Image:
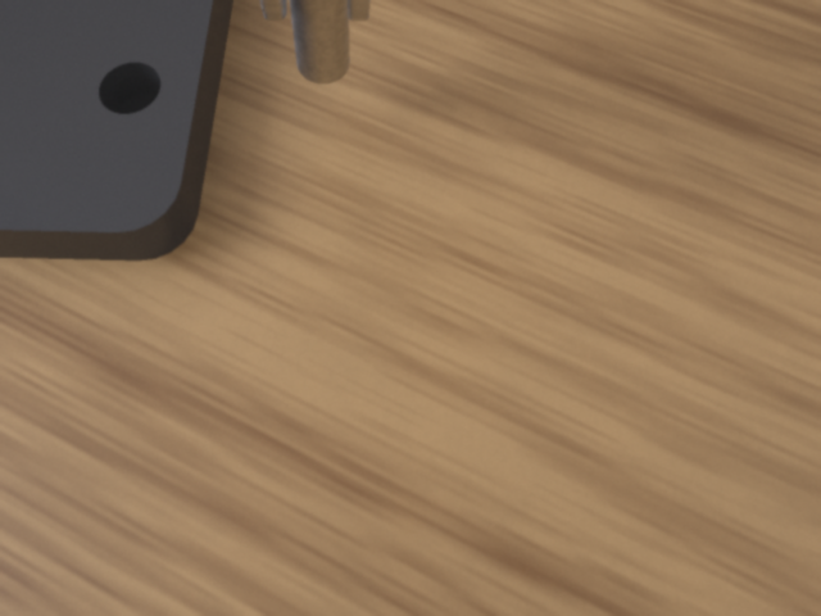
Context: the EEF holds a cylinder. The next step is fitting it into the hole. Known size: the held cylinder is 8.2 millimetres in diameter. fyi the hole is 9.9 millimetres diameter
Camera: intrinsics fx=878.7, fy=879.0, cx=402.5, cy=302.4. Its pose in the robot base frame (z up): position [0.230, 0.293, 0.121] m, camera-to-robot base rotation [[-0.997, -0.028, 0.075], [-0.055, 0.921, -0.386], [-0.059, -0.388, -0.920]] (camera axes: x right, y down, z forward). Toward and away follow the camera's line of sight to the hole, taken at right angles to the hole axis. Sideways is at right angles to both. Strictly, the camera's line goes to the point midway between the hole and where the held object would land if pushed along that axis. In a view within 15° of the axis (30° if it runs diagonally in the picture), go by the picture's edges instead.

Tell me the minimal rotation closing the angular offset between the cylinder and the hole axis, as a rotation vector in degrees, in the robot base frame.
[1, 6, 0]
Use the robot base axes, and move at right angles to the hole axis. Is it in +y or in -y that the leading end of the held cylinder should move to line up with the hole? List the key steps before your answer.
Move right ≈ -29.3 mm, along [-0.91, -0.42, 0.00]
Move away from the camera ≈ 9.4 mm, along [0.42, -0.91, 0.00]
y: -29.3 × -0.42 + 9.4 × -0.91 = 3.8 mm
So: +y
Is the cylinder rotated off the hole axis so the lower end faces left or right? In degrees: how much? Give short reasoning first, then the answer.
Lower end at (323, 61)
10 mm back along its center line: (320, 18)
If it were straight, that would be at (313, 16)
The difference has a component of 5.8 px right
At about 6.95 px/mm, that's 5.8 / 6.95 = 0.8 mm
Its top leans asin(0.8 / 10) = 5° that way, so its lower end points left
So: 5° left
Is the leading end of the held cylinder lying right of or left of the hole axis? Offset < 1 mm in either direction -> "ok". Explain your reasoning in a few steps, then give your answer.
Lower end at (323, 61), hole at (129, 87)
Gap along the axis ≈ 1.9 mm
Pushed straight in, it lands at (325, 69)
Its miss has a component of 188.6 px right
Scale that way ≈ 6.44 px/mm
Offset = 188.6 / 6.44 = 29.3 mm
So: right
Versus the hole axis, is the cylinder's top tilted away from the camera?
no
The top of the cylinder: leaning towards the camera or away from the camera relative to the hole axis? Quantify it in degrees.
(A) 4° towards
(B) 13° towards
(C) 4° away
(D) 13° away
A
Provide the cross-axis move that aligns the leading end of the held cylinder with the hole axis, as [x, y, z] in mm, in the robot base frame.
[30.6, 3.8, 0.0]
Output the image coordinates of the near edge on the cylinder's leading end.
(332, 82)
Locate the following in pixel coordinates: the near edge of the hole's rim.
(137, 111)
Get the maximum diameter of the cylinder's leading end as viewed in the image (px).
53
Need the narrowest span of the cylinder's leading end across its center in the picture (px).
44
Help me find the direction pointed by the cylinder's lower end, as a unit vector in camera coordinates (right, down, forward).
[-0.04, 0.36, 0.93]
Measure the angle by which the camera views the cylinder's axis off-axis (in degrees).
36
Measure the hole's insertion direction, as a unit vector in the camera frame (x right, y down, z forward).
[0.06, 0.39, 0.92]
